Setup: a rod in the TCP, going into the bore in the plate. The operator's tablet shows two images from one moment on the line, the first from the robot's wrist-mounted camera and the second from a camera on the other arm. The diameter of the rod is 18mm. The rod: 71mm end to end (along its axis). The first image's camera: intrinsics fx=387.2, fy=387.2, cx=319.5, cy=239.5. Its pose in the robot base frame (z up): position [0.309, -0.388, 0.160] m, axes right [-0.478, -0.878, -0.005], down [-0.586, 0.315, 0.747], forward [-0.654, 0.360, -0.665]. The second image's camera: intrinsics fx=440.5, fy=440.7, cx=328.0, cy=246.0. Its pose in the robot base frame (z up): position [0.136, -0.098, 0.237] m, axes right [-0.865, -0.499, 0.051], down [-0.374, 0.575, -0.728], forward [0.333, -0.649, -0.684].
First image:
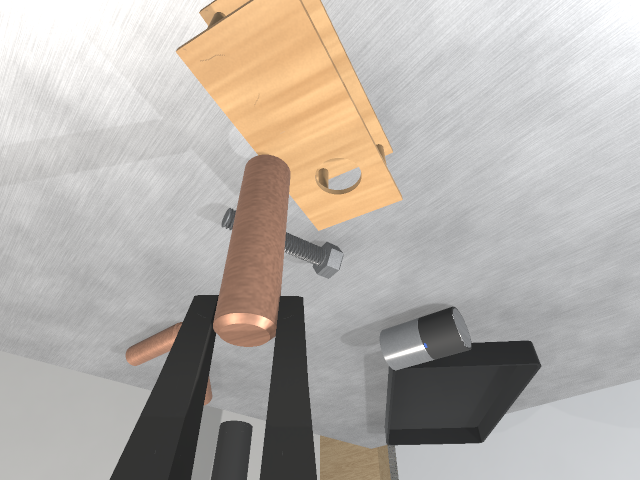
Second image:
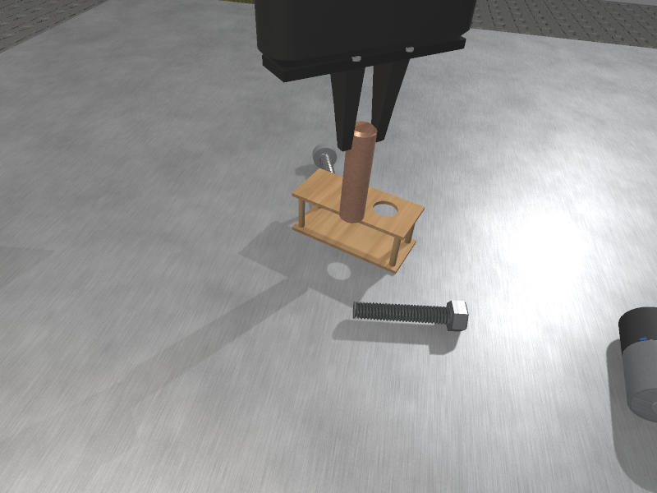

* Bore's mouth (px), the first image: [338, 176]
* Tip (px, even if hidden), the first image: [268, 169]
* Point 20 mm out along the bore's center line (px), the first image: [339, 211]
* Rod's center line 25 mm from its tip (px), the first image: [261, 215]
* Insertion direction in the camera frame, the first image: [0.00, -0.75, 0.67]
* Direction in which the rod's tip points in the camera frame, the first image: [0.00, -0.76, 0.65]
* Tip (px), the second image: [351, 216]
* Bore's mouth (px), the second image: [385, 208]
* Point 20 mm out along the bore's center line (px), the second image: [389, 186]
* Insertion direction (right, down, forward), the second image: [-0.05, 0.73, 0.68]
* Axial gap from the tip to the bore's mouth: 0 mm
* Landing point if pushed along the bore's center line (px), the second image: [351, 217]
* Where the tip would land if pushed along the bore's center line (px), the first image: [268, 169]

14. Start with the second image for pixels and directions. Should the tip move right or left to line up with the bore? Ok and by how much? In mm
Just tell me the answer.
24 mm right

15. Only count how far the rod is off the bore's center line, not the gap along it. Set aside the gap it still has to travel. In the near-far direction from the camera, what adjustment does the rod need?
Move it farther from the camera.

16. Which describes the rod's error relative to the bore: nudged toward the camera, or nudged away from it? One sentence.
It's nudged toward the camera.

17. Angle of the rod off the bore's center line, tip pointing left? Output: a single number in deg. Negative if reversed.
+1

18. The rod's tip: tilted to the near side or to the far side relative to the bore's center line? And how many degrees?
1 degree to the far side
